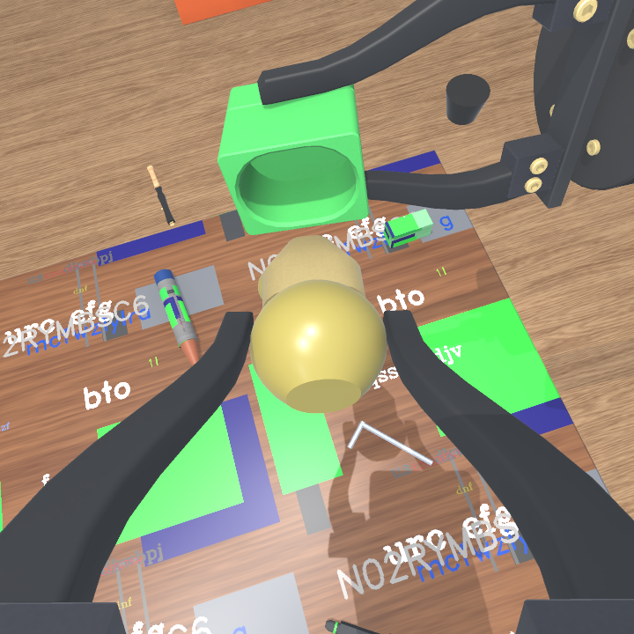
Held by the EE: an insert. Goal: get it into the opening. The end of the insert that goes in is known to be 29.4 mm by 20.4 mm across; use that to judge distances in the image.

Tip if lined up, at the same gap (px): (297, 198)
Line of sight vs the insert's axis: 46°
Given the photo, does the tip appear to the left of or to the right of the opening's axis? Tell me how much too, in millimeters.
3 mm right
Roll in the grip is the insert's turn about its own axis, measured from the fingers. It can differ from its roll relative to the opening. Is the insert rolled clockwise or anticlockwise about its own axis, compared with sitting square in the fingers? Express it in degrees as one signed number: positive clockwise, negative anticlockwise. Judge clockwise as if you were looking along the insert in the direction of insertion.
-2
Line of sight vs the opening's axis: 38°
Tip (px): (308, 246)
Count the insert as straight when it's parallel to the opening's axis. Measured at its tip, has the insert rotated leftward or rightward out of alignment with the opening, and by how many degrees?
Leftward, 4°
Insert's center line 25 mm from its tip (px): (315, 311)
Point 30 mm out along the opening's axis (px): (295, 267)
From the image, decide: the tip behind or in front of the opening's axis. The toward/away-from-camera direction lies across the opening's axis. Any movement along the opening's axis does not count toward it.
Behind
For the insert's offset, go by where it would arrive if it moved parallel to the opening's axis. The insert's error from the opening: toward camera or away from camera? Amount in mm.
Away from camera, 19 mm.
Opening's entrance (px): (297, 189)
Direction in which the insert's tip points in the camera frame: [-0.08, -0.81, 0.58]
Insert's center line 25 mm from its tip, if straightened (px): (308, 310)
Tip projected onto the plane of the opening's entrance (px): (308, 238)
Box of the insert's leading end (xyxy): [286, 235, 330, 257]
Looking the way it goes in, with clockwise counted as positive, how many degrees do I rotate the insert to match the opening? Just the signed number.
-8
